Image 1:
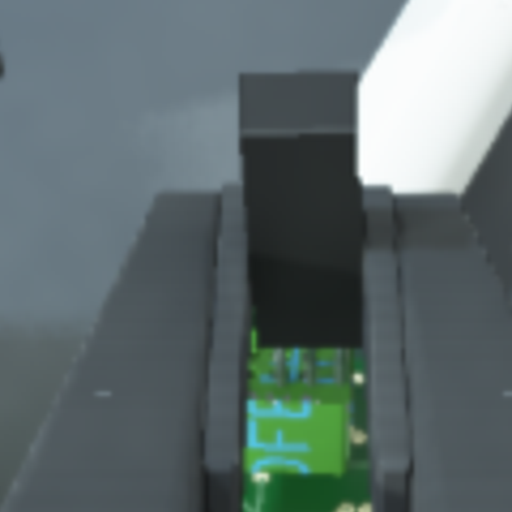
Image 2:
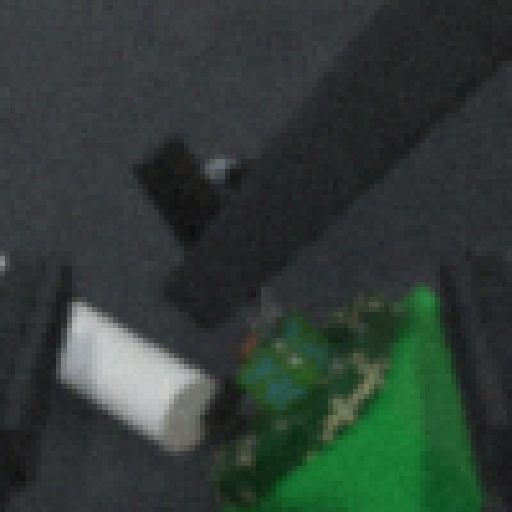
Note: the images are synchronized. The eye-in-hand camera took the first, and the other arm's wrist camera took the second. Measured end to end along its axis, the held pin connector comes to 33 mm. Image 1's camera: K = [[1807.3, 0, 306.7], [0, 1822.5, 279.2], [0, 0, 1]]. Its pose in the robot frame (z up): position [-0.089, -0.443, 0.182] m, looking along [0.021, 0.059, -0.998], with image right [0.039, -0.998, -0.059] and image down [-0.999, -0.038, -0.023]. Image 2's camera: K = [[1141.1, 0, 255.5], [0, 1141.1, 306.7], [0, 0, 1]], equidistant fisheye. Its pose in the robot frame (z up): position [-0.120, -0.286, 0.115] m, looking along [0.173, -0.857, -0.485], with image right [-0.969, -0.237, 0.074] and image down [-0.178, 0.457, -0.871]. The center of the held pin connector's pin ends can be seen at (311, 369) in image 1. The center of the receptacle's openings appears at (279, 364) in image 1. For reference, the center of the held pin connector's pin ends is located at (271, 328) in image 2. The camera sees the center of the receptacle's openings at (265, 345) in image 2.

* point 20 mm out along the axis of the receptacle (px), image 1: (276, 167)
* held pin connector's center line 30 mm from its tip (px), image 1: (300, 125)
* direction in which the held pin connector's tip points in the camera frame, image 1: [0.03, 0.62, 0.78]
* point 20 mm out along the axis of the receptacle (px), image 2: (168, 255)
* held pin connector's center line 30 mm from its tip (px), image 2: (164, 164)
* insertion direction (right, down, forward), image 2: [0.72, 0.67, 0.16]
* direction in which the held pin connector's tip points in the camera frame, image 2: [0.53, 0.80, 0.29]
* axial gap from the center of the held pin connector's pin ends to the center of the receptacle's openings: 1 mm
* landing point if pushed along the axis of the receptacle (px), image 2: (275, 331)
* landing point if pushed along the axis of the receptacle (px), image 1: (311, 375)
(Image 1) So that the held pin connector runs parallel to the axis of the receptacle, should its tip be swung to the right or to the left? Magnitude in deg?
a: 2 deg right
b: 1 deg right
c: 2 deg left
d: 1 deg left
c
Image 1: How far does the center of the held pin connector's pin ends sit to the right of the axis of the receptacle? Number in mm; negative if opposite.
3
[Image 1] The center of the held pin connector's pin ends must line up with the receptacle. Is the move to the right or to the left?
left
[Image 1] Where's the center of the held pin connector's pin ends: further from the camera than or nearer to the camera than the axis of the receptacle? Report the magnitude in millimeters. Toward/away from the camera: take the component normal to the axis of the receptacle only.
nearer, 2 mm
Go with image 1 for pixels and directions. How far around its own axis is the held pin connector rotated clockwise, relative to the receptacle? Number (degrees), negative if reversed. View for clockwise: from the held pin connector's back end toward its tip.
-4
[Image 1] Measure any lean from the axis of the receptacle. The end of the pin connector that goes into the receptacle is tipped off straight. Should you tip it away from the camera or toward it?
toward
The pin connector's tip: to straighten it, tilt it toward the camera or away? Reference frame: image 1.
Toward, by 15°.
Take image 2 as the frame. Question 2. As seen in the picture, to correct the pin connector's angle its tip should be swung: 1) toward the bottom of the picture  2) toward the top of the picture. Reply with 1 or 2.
2
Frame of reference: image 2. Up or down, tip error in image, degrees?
Down 13°
